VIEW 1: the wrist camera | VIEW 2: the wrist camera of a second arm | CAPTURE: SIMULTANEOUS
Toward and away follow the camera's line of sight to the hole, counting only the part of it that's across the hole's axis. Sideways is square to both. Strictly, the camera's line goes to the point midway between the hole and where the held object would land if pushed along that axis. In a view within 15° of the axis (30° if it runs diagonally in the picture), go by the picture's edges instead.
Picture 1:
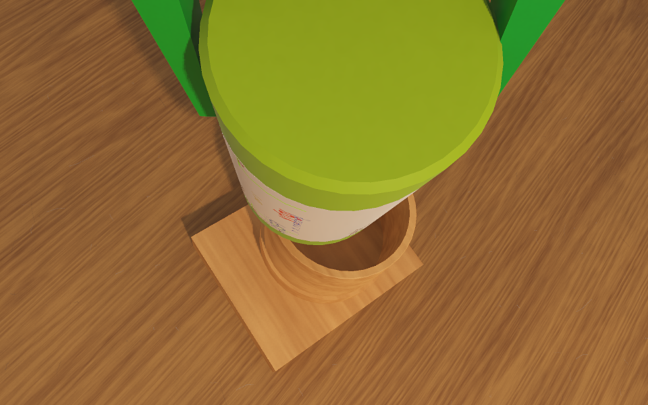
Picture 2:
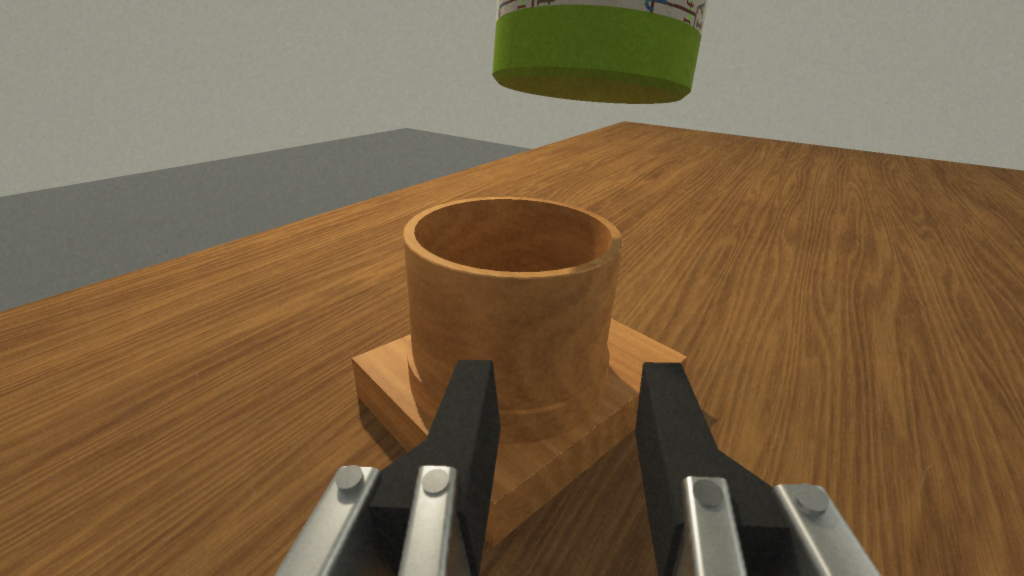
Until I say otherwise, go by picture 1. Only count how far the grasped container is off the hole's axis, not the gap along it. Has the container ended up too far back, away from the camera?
No
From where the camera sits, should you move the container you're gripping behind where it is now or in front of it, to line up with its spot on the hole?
Behind
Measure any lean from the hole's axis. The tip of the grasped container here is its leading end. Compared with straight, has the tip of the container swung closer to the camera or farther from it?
farther
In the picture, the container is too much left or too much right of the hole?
Too much left
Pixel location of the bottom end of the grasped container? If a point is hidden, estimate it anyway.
[315, 171]
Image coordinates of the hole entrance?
[345, 204]
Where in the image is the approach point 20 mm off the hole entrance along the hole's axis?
[354, 190]
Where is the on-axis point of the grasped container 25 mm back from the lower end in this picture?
[320, 155]
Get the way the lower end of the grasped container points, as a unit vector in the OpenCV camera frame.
[-0.09, 0.18, 0.98]
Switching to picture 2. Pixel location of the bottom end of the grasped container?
[588, 91]
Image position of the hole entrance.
[513, 228]
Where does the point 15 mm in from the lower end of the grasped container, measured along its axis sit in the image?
[594, 41]
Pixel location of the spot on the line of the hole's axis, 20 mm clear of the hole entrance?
[515, 174]
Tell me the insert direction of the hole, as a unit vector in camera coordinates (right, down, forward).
[-0.04, 0.88, 0.47]
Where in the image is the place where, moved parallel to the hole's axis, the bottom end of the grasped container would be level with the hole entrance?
[574, 225]
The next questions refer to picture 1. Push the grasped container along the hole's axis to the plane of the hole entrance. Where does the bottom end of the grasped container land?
[301, 208]
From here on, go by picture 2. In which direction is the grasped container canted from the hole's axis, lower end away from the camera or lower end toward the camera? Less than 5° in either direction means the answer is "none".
toward
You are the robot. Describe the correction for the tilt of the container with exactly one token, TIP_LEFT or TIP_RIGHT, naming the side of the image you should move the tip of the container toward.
TIP_RIGHT
